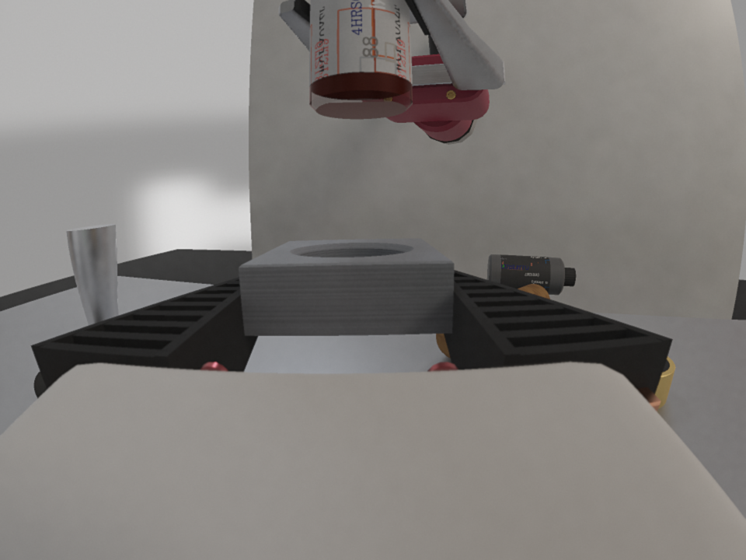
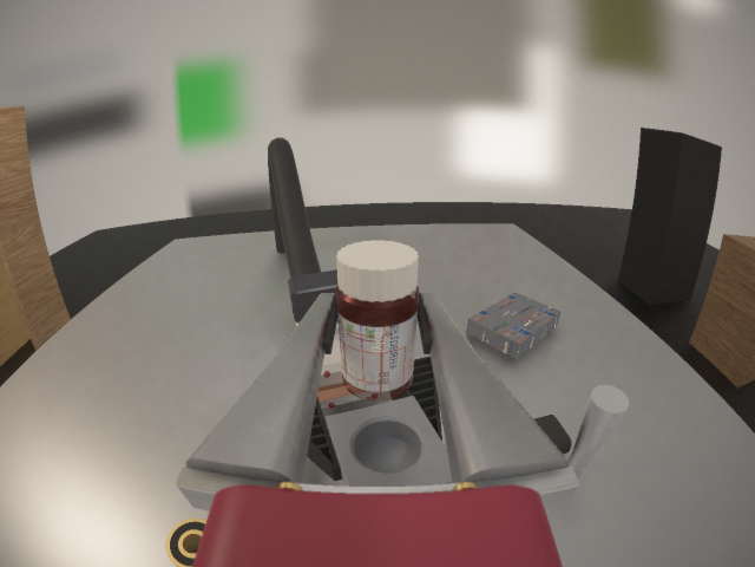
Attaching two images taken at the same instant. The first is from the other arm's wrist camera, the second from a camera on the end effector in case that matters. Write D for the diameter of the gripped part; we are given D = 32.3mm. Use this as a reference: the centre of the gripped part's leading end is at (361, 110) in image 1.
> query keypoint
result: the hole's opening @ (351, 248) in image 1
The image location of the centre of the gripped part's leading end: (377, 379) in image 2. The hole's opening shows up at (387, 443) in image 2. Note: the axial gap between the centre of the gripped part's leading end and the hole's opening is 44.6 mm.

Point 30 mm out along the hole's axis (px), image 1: (349, 157)
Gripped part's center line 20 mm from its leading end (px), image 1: (360, 52)
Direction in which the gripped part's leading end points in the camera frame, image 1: [0.02, 0.98, 0.19]
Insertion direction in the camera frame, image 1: [0.02, 0.98, 0.19]
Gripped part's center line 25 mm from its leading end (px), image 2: (377, 335)
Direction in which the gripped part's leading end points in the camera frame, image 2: [0.00, 0.90, 0.44]
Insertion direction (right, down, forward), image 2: [0.00, 0.90, 0.44]
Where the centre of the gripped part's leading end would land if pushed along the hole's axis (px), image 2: (377, 438)
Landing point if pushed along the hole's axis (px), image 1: (363, 250)
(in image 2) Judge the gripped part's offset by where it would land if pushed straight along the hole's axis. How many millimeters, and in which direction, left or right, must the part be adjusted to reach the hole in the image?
5 mm, right
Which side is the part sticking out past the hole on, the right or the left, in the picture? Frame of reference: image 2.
left
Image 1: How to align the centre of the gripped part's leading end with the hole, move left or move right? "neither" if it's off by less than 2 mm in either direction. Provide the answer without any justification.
Left
